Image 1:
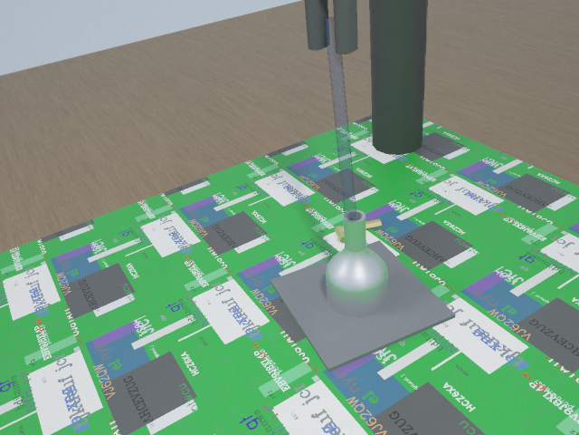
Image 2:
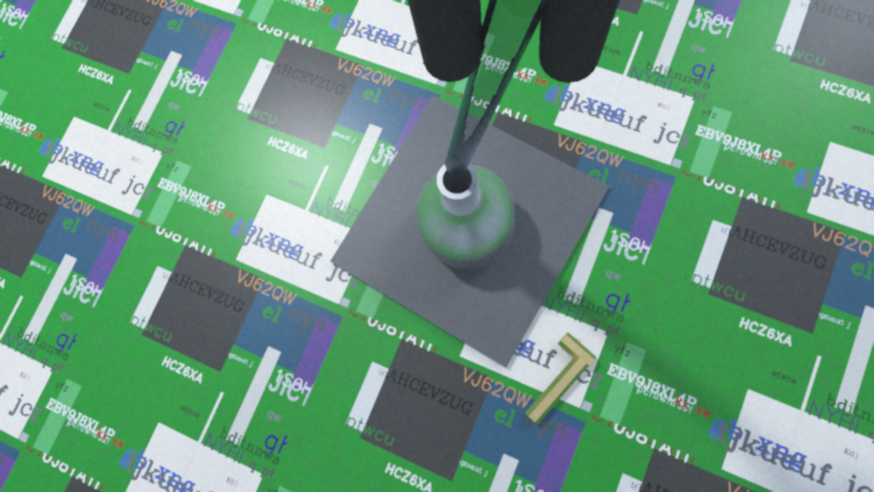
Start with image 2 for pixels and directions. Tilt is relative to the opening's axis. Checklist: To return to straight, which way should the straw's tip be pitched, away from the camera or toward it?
The tip should be pitched 10° toward the camera.

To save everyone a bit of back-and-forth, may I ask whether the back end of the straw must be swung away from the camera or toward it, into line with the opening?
Away

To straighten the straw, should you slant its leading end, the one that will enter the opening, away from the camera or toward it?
toward

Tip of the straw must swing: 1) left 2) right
2

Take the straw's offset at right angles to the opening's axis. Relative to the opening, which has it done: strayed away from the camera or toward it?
away
